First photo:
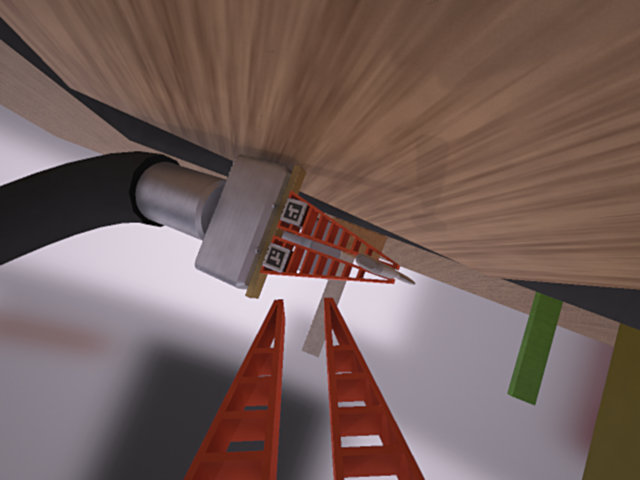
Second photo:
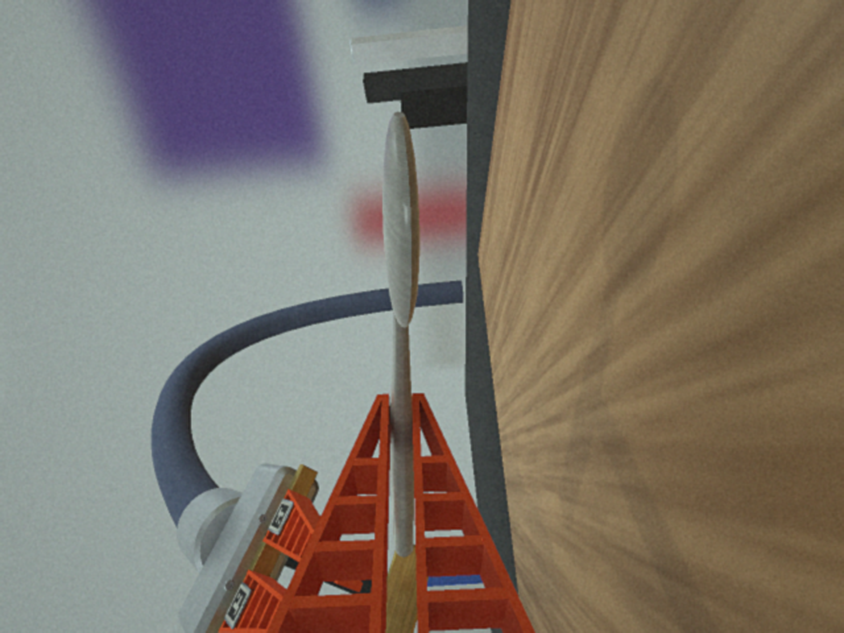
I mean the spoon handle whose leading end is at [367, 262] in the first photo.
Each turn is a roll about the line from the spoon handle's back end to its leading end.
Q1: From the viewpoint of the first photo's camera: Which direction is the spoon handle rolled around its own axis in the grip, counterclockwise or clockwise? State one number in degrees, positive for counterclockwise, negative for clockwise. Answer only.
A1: -8.0
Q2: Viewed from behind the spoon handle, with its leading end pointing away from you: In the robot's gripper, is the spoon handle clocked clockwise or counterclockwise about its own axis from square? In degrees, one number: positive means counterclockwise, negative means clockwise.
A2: 8.0
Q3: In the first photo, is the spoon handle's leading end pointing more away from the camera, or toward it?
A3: toward
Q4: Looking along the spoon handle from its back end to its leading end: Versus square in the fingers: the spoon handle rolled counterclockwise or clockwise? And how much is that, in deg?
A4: counterclockwise, 8.0 degrees
